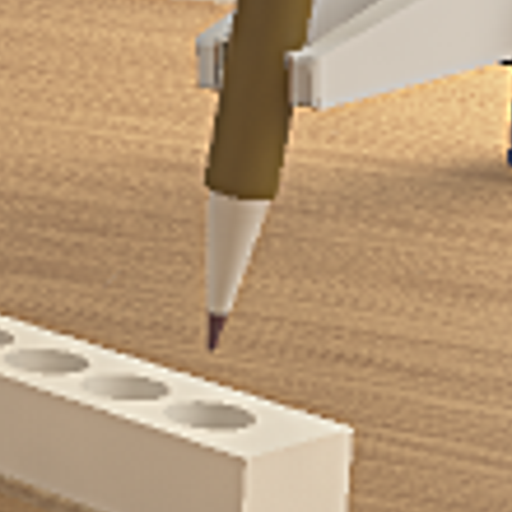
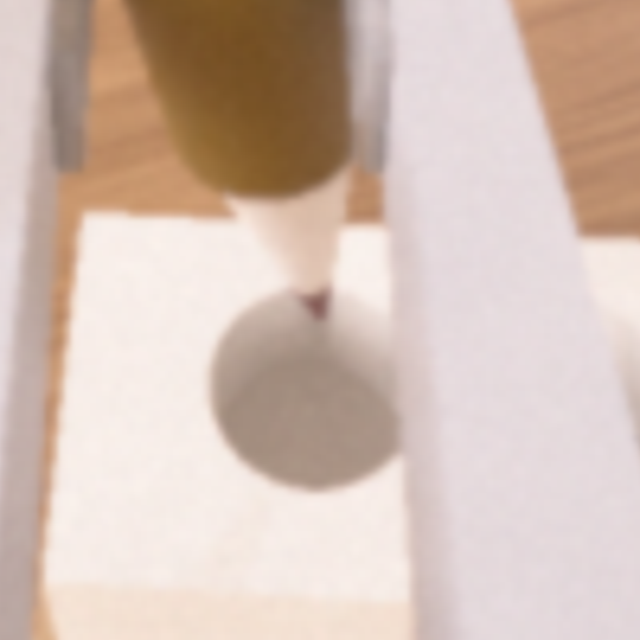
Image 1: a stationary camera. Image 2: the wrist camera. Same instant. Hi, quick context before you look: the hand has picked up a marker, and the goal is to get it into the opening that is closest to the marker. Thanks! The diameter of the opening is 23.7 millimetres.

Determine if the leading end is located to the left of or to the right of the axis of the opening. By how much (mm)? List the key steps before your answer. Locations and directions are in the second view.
Leading end at (320, 312), opening at (313, 385)
Gap along the axis ≈ 17.0 mm
Pushed straight in, it lands at (317, 377)
Its miss has a component of 2.9 px to the right
Scale that way ≈ 8.99 px/mm
Offset = 2.9 / 8.99 = 0.3 mm
Answer: Right, 0.3 mm
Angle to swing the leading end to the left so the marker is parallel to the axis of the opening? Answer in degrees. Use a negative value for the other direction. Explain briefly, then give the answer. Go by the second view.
Leading end at (320, 312)
50 mm back along its center line: (259, 69)
If it were straight, that would be at (335, 68)
The difference has a component of 75.9 px to the left
At about 11.57 px/mm, that's 75.9 / 11.57 = 6.6 mm
Its upper end leans asin(6.6 / 50) = 8° that way, so its leading end points to the right
Answer: 8
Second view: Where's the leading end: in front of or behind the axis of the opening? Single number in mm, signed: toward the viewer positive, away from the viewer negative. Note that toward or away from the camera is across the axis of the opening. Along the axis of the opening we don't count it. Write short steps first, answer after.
The second view: leading end at (320, 312), opening at (313, 385)
The first view: leading end at (210, 350), opening at (209, 415)
Let g be the gap along the axis, d the offset away from the second view's camera, and s the offset to the right in the second view
s ≈ 0.3 mm
In the second view it looks 7.3 mm out along the axis: 0.38 g + 0.93 d = 7.3
In the first view it looks 16.1 mm out along the axis: 0.96 g - 0.22 d + 0.19 s = 16.1
Solving: g = 16.9 mm, d = 0.9 mm
Answer: -0.9
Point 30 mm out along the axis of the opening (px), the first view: (217, 300)
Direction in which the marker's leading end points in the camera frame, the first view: [-0.14, 0.96, 0.24]
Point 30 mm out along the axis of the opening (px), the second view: (320, 266)
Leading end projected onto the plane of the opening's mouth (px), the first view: (206, 415)
